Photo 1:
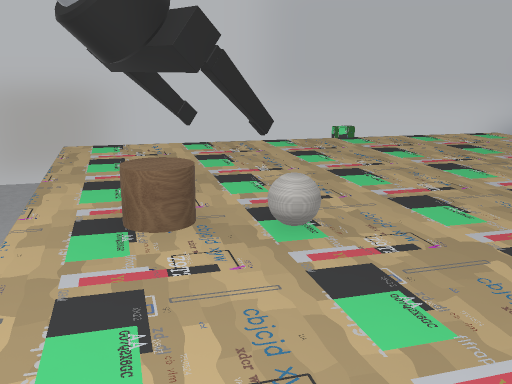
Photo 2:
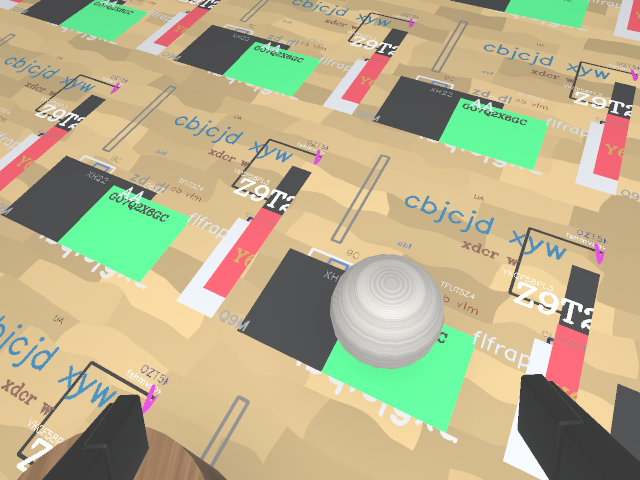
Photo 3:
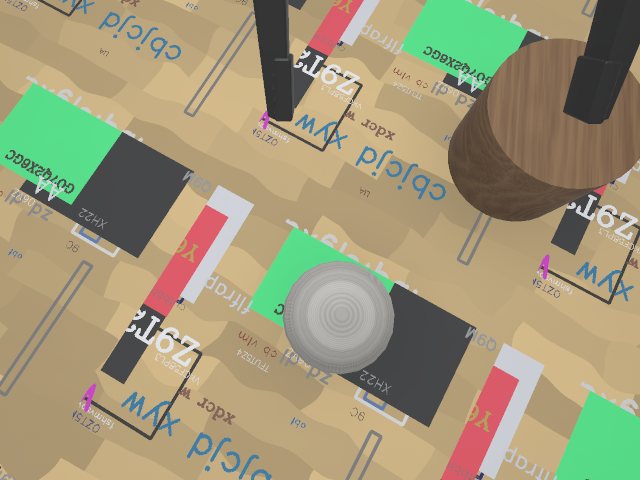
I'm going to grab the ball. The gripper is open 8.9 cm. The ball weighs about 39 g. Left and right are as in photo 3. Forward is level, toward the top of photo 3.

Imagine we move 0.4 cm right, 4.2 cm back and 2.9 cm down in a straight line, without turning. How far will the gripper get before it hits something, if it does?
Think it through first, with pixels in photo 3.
Path of the gripper's tip: [433, 116] to [428, 260]
Height above the table: 9.8 cm to 6.9 cm
Nothing is in the way.
Answer: All the way
